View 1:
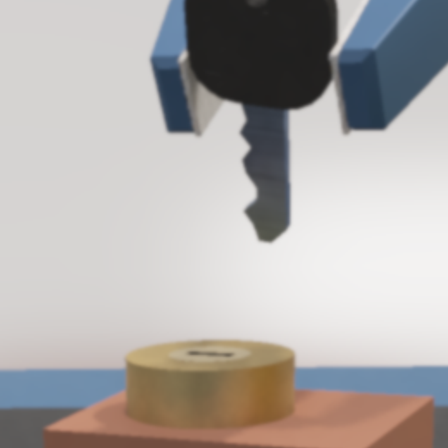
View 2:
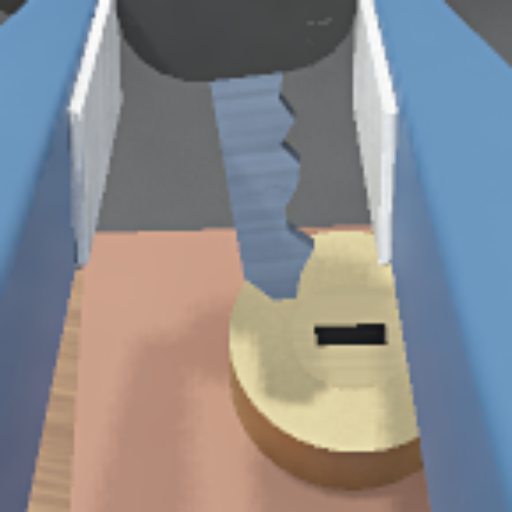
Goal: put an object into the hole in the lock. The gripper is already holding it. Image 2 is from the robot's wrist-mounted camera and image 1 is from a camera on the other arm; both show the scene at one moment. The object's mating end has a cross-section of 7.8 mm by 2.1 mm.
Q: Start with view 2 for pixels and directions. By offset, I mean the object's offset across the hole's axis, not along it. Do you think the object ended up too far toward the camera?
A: Yes

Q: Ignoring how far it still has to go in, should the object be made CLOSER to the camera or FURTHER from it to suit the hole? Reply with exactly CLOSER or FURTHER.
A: FURTHER

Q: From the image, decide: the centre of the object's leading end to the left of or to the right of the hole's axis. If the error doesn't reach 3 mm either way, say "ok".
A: left

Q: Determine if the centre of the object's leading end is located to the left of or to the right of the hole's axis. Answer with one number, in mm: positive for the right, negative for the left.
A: -7

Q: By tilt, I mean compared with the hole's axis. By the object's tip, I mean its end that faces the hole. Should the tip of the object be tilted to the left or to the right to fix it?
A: The tip should be tilted to the left.

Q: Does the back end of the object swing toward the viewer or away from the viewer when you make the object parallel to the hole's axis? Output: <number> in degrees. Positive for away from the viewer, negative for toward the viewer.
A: -26

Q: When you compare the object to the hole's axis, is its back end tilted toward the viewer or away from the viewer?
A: away
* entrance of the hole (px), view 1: [209, 354]
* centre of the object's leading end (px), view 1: [267, 239]
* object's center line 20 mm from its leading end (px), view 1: [263, 132]
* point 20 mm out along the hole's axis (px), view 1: [208, 233]
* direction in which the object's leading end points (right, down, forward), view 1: [0.13, 0.70, 0.70]
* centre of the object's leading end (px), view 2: [285, 293]
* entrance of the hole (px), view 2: [350, 334]
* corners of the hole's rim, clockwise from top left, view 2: [314, 325], [385, 323], [387, 344], [315, 346]
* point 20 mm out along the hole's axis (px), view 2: [360, 239]
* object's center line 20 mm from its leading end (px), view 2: [257, 119]
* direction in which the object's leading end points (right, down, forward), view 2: [0.15, 0.93, 0.34]
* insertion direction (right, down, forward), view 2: [0.00, 0.68, 0.73]
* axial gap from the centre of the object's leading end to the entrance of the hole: 19 mm
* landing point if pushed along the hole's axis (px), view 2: [282, 380]
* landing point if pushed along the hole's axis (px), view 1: [267, 350]
